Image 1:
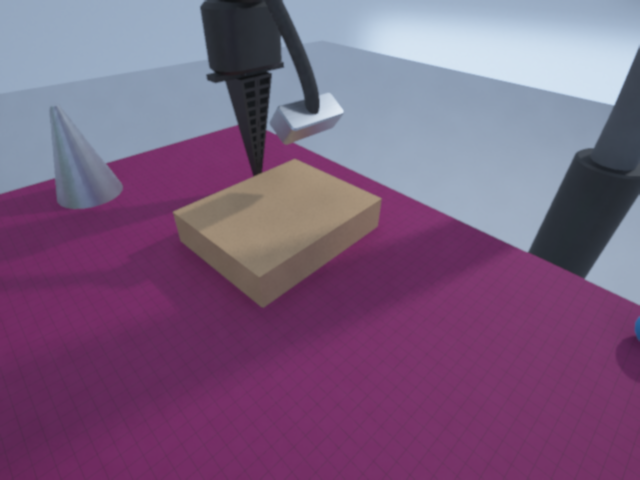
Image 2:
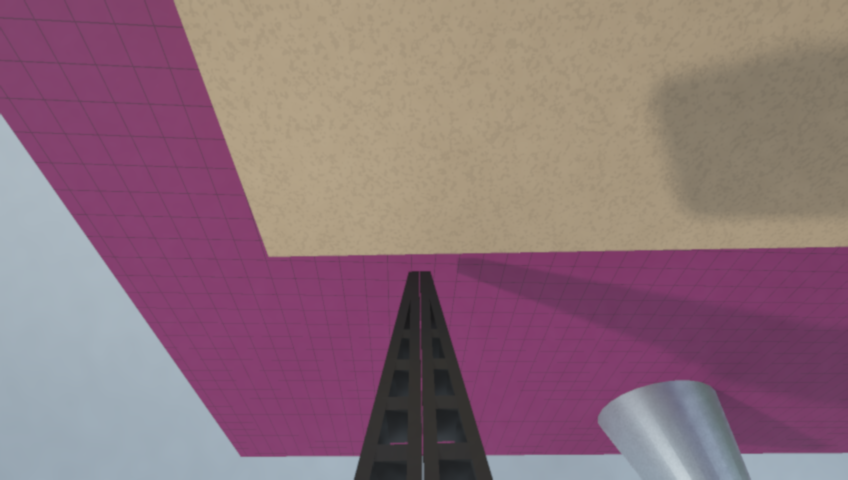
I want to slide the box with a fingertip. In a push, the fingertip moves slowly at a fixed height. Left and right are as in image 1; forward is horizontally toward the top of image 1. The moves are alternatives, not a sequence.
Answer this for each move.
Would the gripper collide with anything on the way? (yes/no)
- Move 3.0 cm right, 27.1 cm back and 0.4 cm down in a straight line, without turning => yes
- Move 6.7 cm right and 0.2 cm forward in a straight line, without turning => yes
